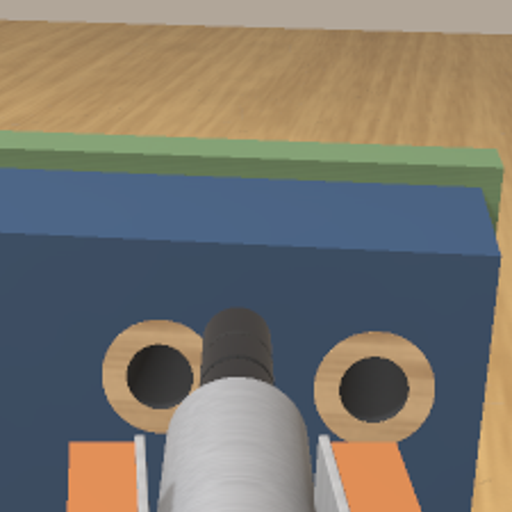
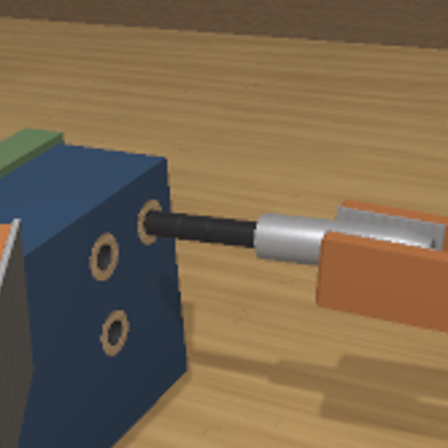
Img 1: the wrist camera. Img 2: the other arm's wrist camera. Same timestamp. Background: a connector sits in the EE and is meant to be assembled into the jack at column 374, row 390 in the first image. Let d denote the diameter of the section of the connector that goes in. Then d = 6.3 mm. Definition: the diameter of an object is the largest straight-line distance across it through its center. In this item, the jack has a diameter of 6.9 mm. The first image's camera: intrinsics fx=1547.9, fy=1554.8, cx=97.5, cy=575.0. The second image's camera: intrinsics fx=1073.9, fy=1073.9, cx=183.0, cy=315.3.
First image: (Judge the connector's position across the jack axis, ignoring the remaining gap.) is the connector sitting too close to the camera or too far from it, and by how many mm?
too close to the camera, 5.8 mm
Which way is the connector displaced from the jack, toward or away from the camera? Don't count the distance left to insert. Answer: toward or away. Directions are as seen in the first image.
toward
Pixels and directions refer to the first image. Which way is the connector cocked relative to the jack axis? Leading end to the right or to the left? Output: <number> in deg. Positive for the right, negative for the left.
-5
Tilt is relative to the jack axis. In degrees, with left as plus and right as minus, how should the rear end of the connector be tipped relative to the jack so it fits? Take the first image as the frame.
+5°
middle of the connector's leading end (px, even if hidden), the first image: (236, 337)
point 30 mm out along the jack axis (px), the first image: (371, 501)
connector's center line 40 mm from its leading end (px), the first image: (236, 493)
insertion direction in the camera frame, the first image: [0.17, -0.41, 0.90]
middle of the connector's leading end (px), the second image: (148, 222)
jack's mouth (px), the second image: (150, 222)
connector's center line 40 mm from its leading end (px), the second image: (303, 240)
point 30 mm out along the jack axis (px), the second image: (253, 239)
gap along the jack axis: 8.5 mm
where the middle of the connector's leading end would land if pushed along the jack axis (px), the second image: (119, 218)
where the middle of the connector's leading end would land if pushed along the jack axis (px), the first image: (244, 314)
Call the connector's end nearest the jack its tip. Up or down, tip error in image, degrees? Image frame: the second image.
Down 3°
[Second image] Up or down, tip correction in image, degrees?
Up 3°
